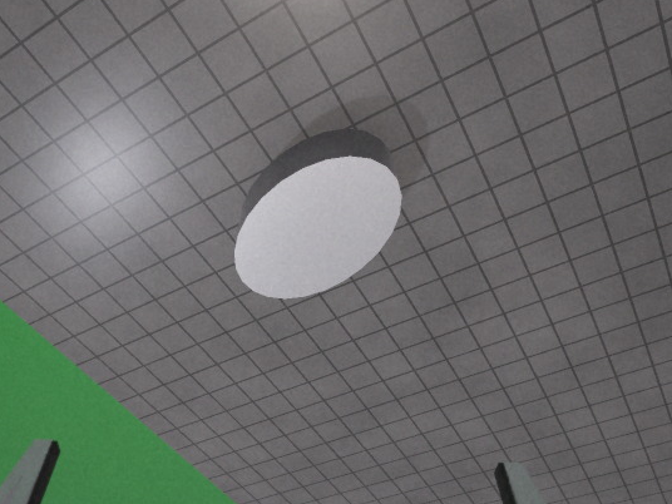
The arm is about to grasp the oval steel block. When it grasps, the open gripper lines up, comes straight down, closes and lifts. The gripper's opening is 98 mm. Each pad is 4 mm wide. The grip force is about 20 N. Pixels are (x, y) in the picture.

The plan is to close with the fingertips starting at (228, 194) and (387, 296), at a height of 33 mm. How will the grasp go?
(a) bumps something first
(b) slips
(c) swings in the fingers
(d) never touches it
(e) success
d
